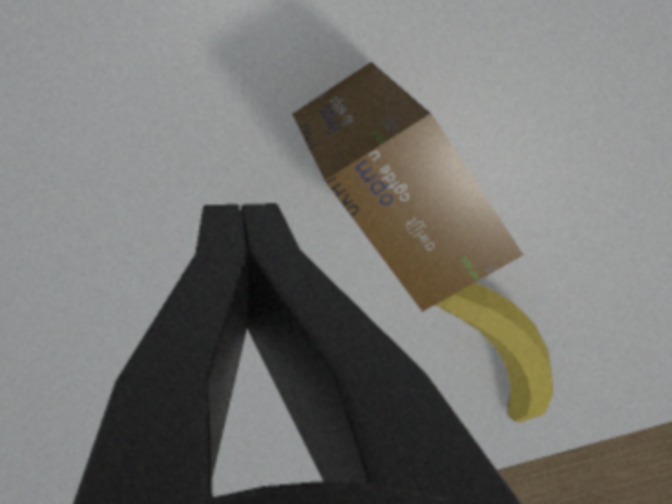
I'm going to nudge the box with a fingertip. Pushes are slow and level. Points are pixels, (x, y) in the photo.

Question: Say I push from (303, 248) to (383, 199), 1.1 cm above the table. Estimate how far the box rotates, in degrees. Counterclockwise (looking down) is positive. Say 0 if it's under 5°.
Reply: 36

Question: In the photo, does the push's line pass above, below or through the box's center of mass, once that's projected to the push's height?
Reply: Below it

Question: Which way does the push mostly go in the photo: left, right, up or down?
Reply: right
